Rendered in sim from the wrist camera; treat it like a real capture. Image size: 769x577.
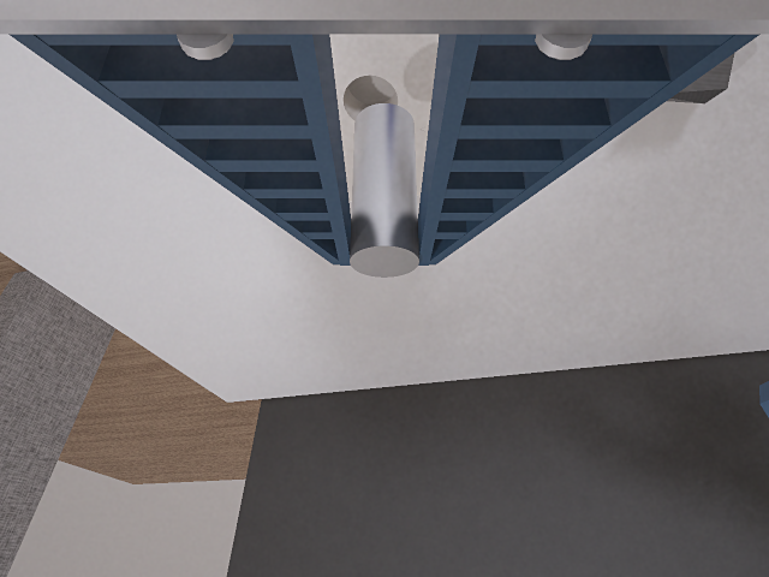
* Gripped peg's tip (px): [384, 126]
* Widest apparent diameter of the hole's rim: 55 px
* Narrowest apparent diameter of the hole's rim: 50 px
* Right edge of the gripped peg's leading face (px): [414, 127]
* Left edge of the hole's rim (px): [343, 99]
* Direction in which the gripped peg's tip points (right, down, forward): [0.00, -0.92, 0.40]
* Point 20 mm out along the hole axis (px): [367, 141]
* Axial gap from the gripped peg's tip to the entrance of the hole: 19 mm
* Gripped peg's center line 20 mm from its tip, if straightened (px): [382, 173]

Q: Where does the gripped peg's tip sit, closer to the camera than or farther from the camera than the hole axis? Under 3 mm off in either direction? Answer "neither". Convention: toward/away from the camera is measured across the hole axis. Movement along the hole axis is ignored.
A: Closer

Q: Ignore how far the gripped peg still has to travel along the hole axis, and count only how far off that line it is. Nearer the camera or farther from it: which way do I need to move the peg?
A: Farther from it.

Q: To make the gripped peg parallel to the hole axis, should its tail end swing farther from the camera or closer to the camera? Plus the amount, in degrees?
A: 12° closer

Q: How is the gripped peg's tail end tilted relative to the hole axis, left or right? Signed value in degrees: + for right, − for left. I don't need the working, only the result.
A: 2

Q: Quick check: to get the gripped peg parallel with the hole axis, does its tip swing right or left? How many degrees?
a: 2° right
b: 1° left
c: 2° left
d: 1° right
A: a
